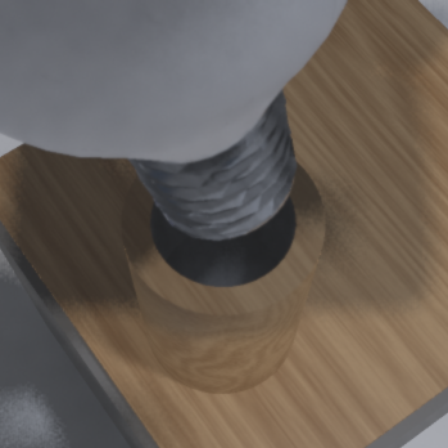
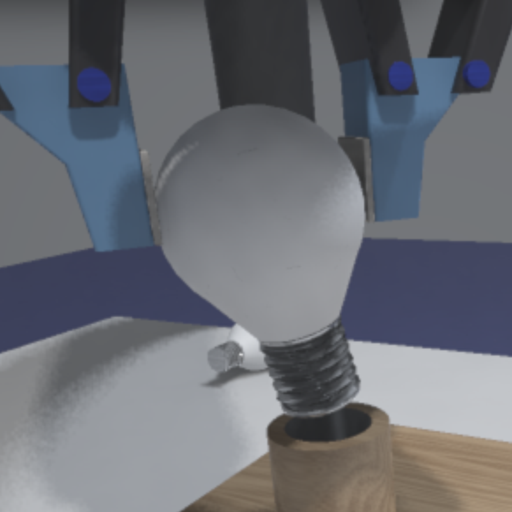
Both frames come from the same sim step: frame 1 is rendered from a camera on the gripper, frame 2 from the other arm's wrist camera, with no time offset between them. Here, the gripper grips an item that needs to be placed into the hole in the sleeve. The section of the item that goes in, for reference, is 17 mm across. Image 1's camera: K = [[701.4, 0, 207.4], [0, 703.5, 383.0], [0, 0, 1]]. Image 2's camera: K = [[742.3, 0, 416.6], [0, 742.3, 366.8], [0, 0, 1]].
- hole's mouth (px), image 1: [223, 220]
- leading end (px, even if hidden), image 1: [224, 175]
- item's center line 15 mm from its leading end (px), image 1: [191, 91]
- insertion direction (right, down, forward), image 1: [0.01, 0.30, 0.95]
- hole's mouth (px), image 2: [328, 424]
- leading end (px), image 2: [321, 397]
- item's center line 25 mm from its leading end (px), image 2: [284, 282]
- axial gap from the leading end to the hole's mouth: 5 mm
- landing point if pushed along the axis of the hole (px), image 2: [323, 419]
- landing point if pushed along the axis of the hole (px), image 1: [224, 198]
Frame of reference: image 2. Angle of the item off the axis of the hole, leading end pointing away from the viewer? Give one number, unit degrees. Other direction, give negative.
7
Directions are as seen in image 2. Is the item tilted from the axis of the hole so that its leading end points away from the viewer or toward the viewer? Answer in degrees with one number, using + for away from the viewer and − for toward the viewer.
7
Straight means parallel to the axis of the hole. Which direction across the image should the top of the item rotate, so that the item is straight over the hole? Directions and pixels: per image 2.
Right
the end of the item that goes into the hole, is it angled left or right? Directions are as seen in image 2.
right
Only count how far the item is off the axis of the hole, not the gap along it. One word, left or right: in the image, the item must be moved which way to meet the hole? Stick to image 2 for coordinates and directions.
right
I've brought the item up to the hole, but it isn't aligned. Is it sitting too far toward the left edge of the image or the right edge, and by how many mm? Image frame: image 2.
The left edge, 1 mm
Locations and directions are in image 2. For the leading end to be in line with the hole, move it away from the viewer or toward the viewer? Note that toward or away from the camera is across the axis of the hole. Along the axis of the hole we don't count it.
toward
